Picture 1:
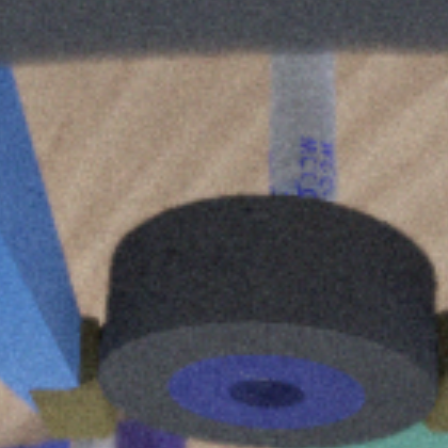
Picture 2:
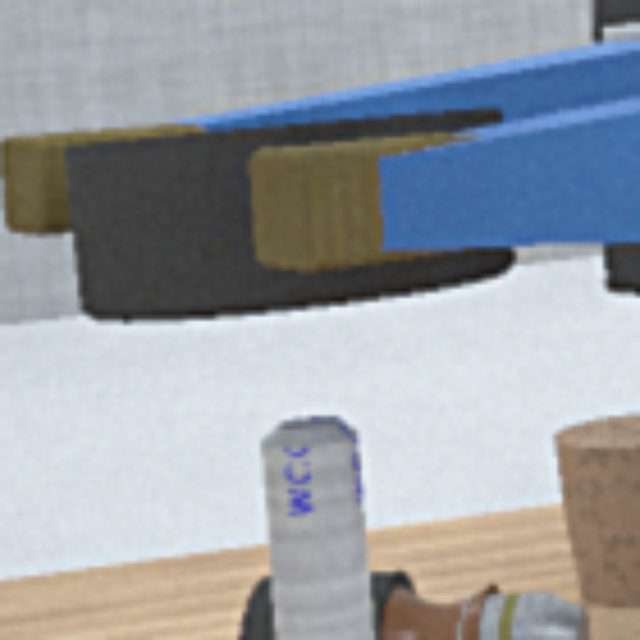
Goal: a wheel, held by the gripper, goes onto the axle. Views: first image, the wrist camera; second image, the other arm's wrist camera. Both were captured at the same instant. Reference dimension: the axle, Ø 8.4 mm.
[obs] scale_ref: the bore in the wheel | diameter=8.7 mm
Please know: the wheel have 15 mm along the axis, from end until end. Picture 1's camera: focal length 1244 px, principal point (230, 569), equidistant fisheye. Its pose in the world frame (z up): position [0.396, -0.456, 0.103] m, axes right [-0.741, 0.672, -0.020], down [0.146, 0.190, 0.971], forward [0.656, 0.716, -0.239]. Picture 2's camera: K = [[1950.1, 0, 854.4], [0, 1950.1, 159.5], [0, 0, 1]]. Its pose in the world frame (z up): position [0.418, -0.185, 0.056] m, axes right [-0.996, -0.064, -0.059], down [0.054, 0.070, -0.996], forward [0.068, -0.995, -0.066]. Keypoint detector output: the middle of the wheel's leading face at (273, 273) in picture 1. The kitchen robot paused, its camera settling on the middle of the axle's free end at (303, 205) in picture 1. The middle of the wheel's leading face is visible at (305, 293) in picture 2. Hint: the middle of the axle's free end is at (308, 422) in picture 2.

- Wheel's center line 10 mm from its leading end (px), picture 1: (269, 351)
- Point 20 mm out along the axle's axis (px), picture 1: (303, 353)
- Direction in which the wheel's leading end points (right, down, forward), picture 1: [0.06, -0.97, 0.24]
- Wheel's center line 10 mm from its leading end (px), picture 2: (294, 183)
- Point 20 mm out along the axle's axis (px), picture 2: (291, 198)
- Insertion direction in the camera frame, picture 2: [0.06, 1.00, 0.07]
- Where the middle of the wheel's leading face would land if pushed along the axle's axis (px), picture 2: (315, 413)
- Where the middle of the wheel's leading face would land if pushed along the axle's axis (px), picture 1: (274, 193)
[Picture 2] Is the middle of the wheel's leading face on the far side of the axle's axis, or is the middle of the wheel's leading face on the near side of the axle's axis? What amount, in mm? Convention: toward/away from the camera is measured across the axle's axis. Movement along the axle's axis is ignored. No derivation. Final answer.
4.4 mm to the far side
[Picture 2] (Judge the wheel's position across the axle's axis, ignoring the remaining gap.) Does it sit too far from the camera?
Yes.
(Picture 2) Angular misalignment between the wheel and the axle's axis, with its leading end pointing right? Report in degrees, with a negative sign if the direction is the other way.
1.3
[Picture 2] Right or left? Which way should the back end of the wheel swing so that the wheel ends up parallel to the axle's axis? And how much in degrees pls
1.3 degrees right
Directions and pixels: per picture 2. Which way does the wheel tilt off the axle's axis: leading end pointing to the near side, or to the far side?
Near side
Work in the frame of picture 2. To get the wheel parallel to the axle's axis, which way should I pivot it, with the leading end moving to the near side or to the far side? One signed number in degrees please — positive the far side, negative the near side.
2.2
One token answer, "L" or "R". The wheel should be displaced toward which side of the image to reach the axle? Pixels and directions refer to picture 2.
L
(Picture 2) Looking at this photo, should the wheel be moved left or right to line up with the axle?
It should be moved left.
